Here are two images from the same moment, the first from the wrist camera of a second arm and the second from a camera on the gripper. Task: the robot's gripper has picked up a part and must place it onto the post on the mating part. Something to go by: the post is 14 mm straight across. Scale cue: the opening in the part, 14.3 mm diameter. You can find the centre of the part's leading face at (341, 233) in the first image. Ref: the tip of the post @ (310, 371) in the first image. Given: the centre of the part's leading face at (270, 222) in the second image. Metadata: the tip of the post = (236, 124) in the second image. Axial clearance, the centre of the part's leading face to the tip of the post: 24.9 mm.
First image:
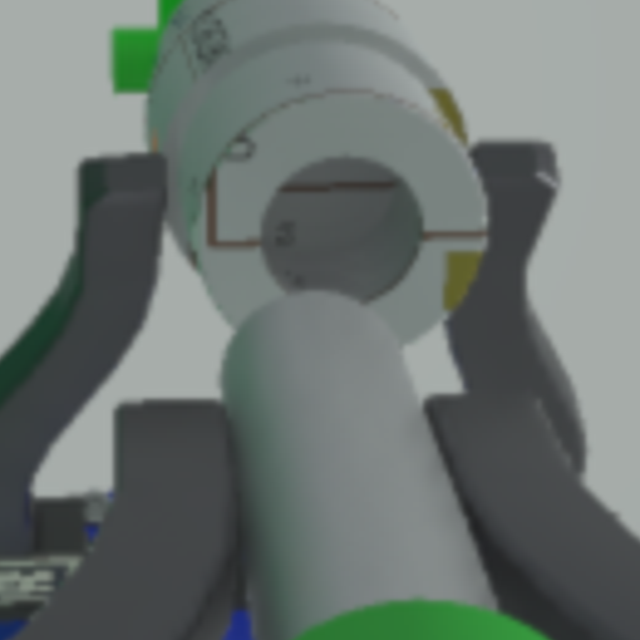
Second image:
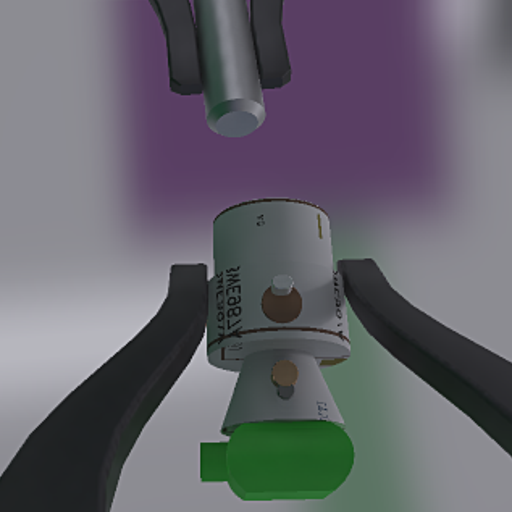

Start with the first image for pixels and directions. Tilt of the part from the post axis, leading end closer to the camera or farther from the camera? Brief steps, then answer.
Leading end at (341, 233)
50 mm back along its center line: (263, 55)
If it were straight, that would be at (298, 109)
The difference has a component of 62.6 px closer to the camera
At about 9.14 px/mm, that's 62.6 / 9.14 = 6.8 mm
Its rear end leans asin(6.8 / 50) = 8° that way, so its leading end points farther from the camera
=> farther
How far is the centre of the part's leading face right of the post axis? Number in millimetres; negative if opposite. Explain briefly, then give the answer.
Leading end at (341, 233), post at (310, 371)
Gap along the axis ≈ 24.9 mm
Pushed straight on, it lands at (372, 321)
Its miss has a component of 74.2 px right
Scale that way ≈ 13.16 px/mm
Offset = 74.2 / 13.16 = 5.6 mm
=> 5.6
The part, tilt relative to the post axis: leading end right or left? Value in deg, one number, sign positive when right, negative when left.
2
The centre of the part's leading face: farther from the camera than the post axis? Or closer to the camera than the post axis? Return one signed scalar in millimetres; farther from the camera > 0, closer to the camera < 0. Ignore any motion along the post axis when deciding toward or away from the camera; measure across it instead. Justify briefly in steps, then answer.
The first image: leading end at (341, 233), post at (310, 371)
The second image: leading end at (270, 222), post at (236, 124)
Let g be the gap along the axis, d the offset away from the first image's camera, and s the offset to the right in the first image
s ≈ 5.6 mm
In the first image it looks 10.8 mm out along the axis: 0.33 g - 0.94 d + 0.04 s = 10.8
In the second image it looks 22.4 mm out along the axis: 0.79 g - 0.57 d + 0.23 s = 22.4
Solving: g = 24.9 mm, d = -2.5 mm
=> -2.5
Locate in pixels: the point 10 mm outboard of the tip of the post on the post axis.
(300, 331)
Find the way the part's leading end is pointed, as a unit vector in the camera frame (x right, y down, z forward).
[0.09, 0.33, -0.94]
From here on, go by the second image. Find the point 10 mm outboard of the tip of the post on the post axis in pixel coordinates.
(241, 159)
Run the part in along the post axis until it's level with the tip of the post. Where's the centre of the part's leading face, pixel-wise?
(256, 133)
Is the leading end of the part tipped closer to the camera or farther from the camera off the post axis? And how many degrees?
6° closer
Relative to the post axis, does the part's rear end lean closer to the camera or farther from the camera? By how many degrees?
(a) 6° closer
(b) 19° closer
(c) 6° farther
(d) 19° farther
c
